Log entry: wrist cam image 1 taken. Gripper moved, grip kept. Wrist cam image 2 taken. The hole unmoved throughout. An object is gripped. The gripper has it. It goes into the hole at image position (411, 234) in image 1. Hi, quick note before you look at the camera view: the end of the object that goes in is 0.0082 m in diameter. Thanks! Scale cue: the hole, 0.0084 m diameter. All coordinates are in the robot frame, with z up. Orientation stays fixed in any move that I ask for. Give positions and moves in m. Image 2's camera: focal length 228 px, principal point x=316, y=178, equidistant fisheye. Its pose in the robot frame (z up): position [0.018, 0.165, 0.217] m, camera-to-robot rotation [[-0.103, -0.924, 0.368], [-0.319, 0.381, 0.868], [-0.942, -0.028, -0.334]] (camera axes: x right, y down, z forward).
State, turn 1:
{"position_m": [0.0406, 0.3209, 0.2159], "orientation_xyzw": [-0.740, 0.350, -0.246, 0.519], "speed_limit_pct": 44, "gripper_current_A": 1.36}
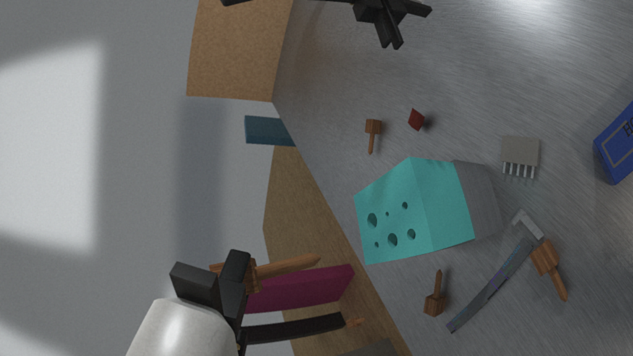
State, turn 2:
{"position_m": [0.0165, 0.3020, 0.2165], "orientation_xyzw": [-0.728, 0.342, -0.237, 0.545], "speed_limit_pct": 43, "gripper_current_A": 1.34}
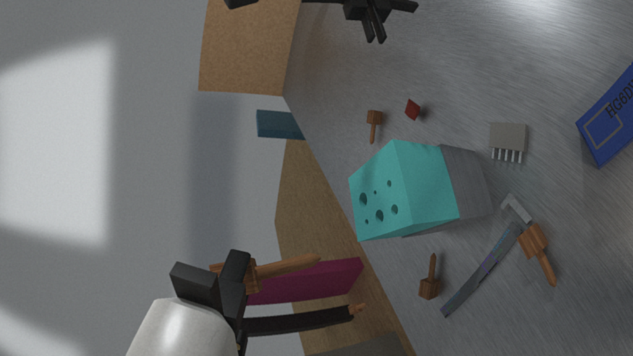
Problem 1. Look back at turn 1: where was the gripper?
[0.0406, 0.3209, 0.2159]
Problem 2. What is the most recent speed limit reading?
43%
